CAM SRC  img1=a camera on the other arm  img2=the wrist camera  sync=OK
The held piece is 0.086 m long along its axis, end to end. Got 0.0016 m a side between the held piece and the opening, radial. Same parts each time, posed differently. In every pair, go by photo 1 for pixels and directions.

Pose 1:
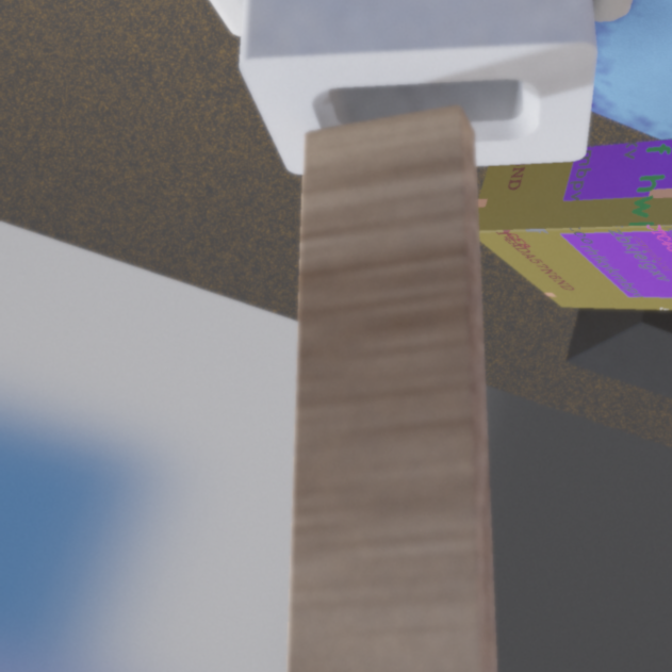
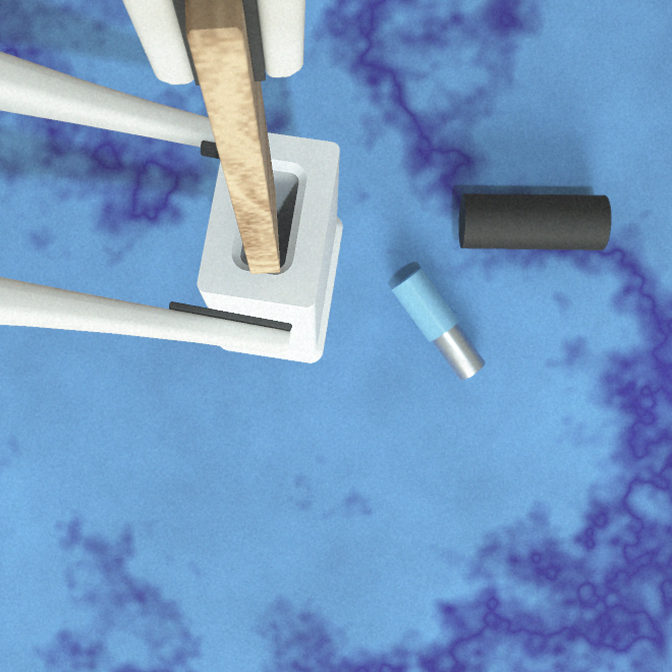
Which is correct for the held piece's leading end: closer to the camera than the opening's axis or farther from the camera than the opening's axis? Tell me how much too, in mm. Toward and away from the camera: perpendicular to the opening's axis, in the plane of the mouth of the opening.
0.0 mm

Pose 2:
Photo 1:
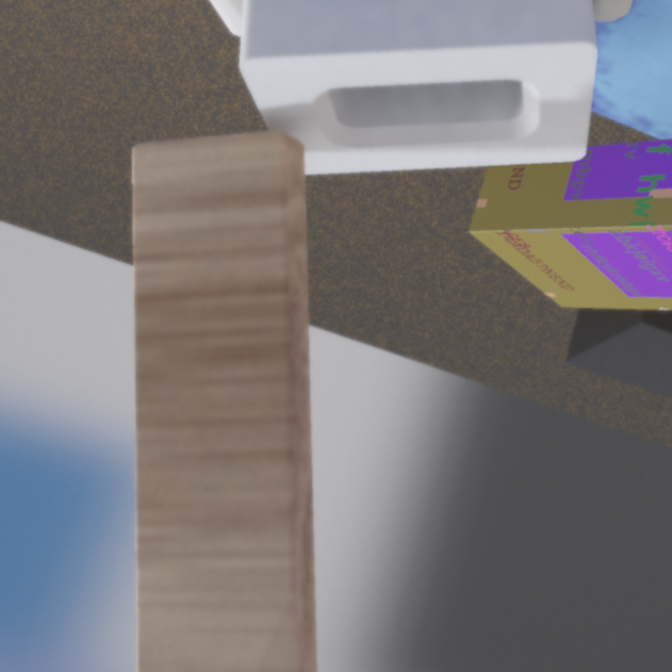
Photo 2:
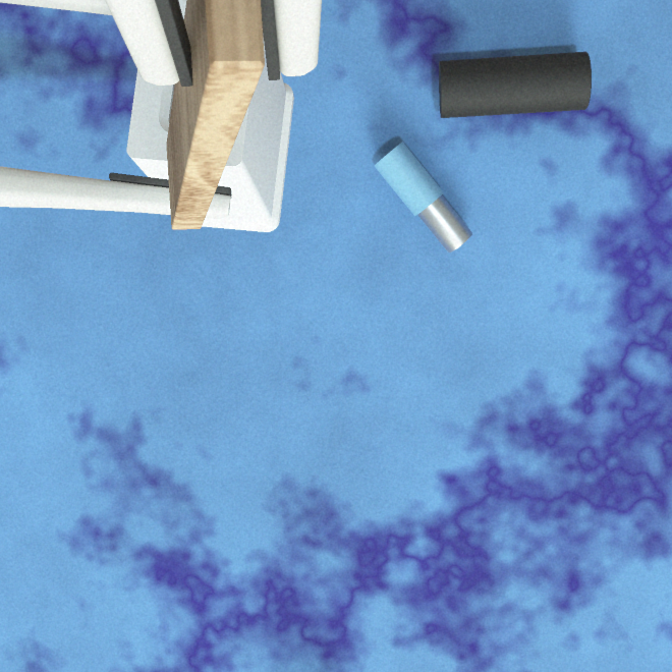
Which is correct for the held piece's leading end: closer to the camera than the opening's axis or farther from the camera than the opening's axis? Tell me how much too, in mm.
5.6 mm farther
